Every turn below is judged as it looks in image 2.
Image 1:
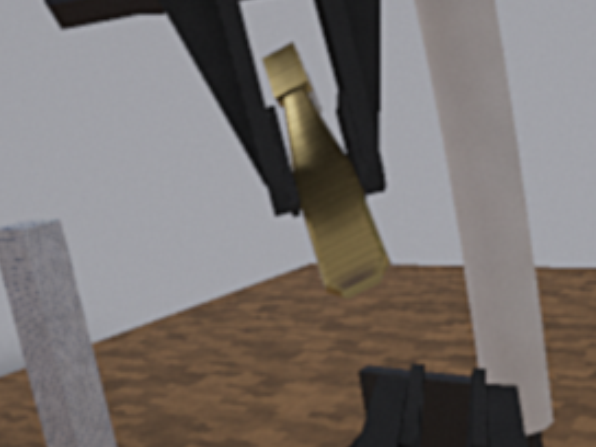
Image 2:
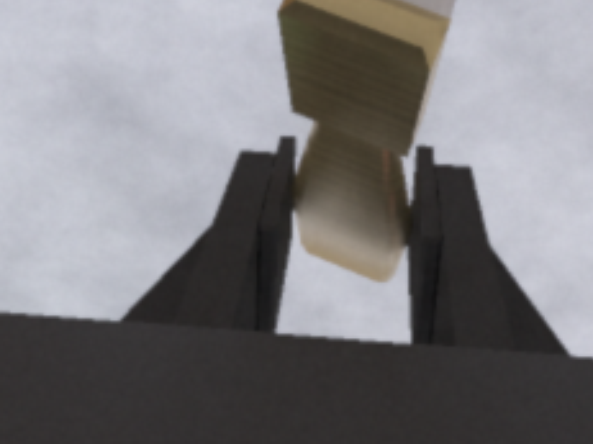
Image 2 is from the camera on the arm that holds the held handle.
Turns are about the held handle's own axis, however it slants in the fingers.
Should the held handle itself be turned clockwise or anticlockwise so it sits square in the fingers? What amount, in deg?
anticlockwise, 18°
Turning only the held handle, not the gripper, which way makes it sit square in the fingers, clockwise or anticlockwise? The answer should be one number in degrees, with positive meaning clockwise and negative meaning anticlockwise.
-18
